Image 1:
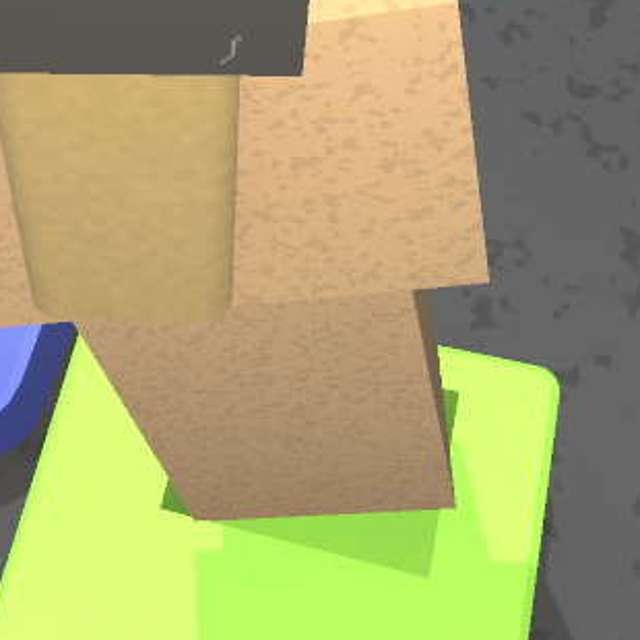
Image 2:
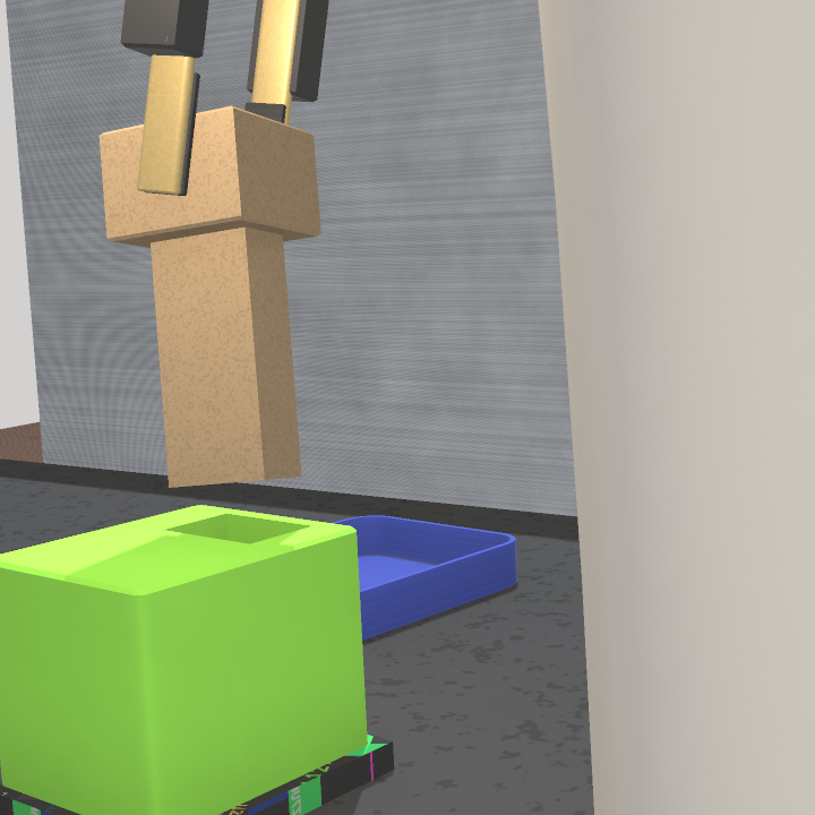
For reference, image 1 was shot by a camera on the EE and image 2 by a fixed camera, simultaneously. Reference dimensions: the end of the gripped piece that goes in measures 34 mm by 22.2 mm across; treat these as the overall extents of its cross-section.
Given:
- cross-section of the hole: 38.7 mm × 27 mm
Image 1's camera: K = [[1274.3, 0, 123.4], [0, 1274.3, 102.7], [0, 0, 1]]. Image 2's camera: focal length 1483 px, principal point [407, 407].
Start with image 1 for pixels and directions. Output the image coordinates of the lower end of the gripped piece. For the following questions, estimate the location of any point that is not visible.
[318, 435]

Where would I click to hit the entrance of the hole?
[310, 450]

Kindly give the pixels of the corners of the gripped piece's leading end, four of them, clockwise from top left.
[197, 370], [438, 351], [456, 508], [195, 521]

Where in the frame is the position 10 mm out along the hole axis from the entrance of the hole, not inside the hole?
[306, 430]

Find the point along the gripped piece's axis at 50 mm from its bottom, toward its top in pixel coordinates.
[245, 236]

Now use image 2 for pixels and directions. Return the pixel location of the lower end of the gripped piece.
[235, 482]

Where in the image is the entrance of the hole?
[237, 527]

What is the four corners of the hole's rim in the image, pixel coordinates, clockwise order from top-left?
[162, 529], [226, 513], [313, 526], [249, 544]

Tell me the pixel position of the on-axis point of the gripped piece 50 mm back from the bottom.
[223, 320]

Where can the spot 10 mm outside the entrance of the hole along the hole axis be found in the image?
[235, 496]

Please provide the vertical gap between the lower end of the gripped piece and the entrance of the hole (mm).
14.9 mm

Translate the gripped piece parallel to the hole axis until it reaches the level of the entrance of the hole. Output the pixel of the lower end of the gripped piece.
[238, 529]

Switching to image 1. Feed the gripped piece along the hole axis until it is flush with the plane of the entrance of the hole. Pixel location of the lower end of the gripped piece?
[322, 464]

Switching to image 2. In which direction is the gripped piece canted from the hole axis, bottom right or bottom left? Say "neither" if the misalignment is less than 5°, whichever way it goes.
neither

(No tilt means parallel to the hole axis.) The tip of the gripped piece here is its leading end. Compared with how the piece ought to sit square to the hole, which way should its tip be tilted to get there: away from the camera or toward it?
Away from the camera

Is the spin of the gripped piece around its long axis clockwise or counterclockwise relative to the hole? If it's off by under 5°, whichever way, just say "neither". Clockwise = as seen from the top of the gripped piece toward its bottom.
Counterclockwise

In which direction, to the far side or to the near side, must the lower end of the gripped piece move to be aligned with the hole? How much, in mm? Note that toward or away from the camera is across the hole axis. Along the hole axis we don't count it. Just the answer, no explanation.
Far side, 2.7 mm

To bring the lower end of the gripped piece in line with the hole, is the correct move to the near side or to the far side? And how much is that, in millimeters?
Far side, 2.7 mm

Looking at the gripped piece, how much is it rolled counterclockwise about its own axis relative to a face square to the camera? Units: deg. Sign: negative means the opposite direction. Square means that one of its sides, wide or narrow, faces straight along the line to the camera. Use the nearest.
-32

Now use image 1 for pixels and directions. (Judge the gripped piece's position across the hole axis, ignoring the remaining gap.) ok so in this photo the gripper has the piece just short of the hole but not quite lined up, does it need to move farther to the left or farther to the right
farther to the left

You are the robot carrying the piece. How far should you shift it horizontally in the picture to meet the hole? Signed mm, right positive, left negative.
-1.5 mm
